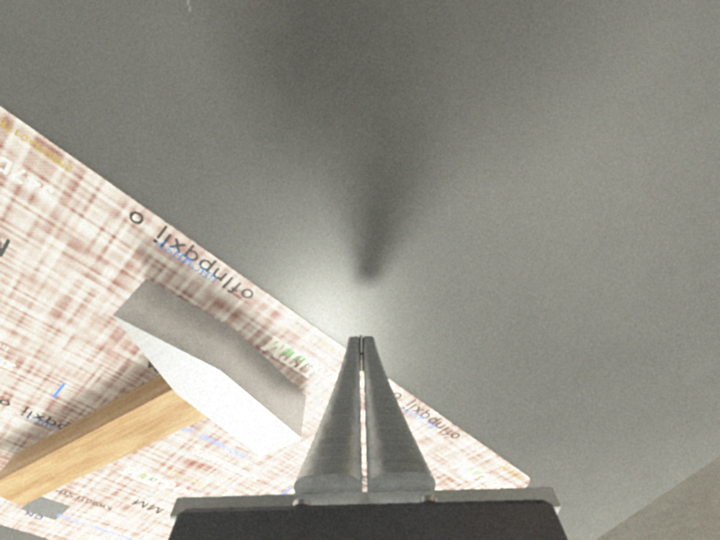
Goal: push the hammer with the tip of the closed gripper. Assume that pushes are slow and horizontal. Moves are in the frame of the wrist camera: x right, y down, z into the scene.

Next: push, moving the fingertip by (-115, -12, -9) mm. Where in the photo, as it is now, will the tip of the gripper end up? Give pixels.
(96, 317)

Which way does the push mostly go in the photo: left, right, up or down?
left

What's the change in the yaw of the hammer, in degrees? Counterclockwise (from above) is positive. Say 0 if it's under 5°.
13
